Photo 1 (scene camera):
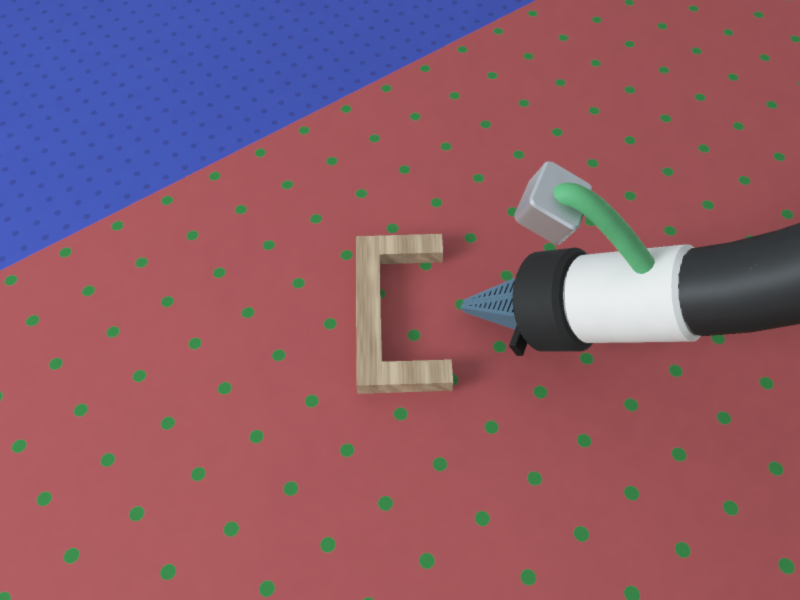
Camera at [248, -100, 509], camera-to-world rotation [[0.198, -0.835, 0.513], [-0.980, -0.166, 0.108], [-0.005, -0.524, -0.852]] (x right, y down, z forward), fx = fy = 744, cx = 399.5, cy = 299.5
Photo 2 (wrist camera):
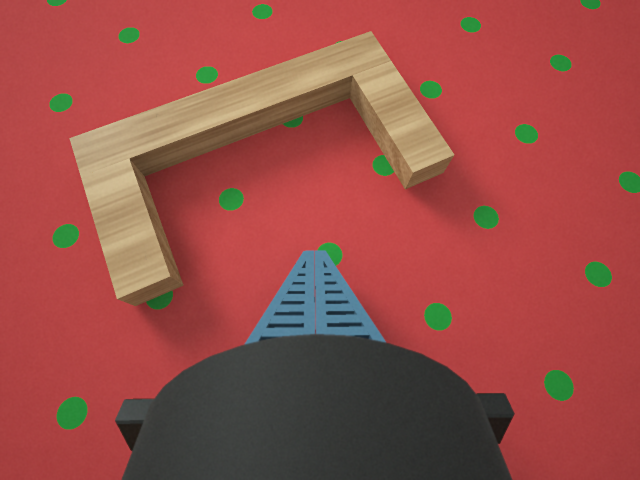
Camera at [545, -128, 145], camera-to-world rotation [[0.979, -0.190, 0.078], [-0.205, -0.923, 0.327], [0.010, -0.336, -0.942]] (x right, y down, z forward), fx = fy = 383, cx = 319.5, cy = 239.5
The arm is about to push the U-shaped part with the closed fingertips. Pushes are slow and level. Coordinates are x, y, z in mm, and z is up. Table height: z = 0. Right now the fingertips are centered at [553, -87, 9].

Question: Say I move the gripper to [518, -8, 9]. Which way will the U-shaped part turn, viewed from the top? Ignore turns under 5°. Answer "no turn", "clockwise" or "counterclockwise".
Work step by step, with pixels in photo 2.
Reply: The push goes from [314, 257] to [197, 100].
In photo 2, it goes mostly up.
The center of mass is at [254, 136].
The push's line passes left of the center of mass.
Pushing up, left of the center of mass, turns it clockwise.
Answer: clockwise
